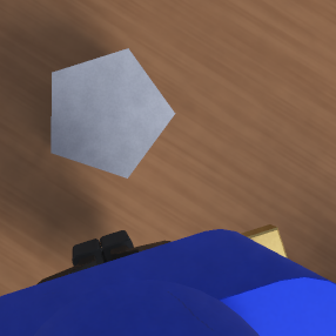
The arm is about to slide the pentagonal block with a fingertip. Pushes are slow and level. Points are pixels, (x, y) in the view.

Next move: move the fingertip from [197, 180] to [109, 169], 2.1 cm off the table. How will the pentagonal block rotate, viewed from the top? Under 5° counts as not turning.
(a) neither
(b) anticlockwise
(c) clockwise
c
